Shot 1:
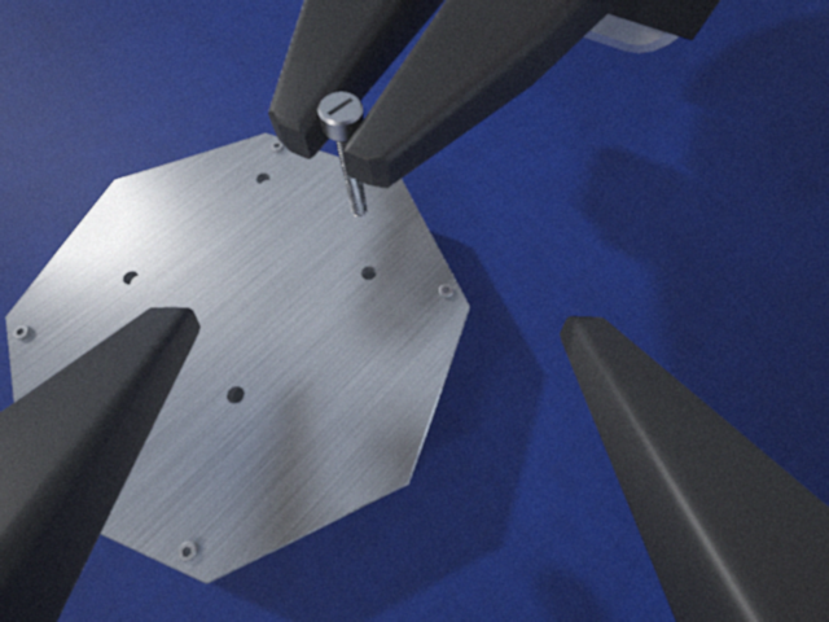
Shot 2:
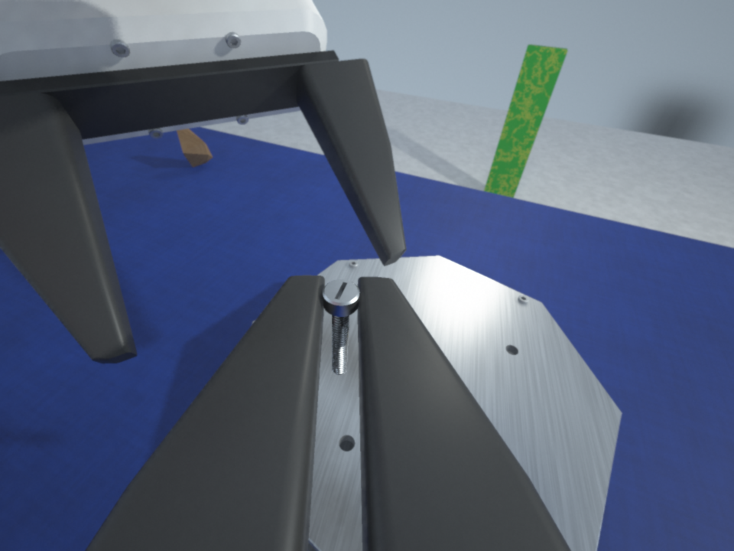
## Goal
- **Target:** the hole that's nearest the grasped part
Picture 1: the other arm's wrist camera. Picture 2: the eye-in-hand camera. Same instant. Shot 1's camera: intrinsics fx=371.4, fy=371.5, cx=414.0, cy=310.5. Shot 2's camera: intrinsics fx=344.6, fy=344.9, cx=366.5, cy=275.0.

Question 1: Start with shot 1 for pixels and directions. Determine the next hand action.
Move the grasped part 1.0 mm left and 3.0 mm to the far side. Then push it straight in.
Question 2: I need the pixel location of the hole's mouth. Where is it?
(368, 273)
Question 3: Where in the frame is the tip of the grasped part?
(359, 210)
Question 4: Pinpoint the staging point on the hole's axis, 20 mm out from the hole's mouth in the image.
(362, 243)
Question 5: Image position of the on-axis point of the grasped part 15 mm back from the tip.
(351, 165)
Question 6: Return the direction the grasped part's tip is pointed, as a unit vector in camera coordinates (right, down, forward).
[-0.02, 0.36, 0.93]
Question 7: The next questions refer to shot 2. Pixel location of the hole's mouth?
(346, 443)
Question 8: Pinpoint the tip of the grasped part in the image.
(339, 368)
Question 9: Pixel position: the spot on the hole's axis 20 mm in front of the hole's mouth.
(348, 413)
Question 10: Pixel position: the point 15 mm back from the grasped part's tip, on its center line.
(340, 332)
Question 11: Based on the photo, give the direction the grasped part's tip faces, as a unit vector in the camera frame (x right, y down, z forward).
[-0.07, 0.74, 0.67]
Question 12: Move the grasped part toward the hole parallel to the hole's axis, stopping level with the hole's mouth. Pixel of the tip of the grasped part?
(339, 438)
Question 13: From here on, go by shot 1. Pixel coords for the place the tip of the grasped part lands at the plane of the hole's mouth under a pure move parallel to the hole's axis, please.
(373, 280)
